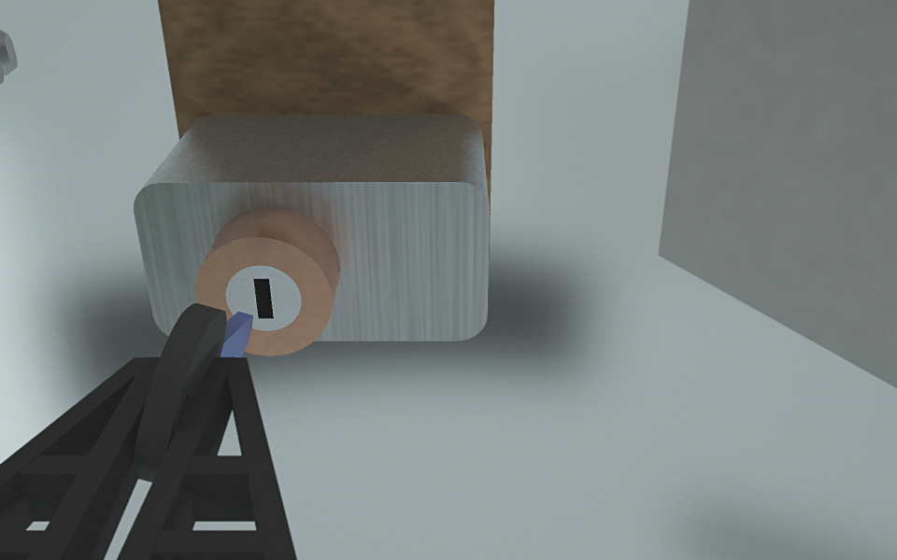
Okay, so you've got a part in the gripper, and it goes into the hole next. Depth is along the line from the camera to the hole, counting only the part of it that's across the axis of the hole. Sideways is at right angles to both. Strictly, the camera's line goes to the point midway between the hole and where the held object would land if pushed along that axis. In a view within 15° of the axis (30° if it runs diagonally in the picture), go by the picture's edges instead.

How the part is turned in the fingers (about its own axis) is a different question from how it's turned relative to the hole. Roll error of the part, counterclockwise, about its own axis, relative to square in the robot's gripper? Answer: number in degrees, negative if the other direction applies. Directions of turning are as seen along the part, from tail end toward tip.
-17
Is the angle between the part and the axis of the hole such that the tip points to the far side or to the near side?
Far side
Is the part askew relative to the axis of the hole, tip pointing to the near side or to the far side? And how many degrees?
21° to the far side
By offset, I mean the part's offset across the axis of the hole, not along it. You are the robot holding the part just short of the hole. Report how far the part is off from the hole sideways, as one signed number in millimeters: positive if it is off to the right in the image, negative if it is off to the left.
-1.3 mm
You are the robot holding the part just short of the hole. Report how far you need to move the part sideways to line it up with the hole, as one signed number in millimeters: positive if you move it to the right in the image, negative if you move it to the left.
+1.3 mm
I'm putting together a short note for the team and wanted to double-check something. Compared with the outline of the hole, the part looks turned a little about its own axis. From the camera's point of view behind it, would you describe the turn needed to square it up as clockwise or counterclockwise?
Counterclockwise
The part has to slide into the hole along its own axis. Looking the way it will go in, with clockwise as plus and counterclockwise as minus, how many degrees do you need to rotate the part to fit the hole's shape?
-17°
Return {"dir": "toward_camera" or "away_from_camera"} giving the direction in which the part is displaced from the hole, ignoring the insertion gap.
{"dir": "toward_camera"}
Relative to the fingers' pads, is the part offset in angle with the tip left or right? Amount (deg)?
3° left
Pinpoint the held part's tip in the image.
x=242, y=333
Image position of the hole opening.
x=263, y=298
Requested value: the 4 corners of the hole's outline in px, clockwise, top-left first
x=253, y=278, x=269, y=278, x=273, y=318, x=258, y=318
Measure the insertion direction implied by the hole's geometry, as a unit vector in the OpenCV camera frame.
[0.01, -0.48, 0.88]
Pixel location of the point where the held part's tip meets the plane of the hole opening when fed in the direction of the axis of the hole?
x=261, y=285
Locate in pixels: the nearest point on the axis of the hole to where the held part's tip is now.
x=245, y=348
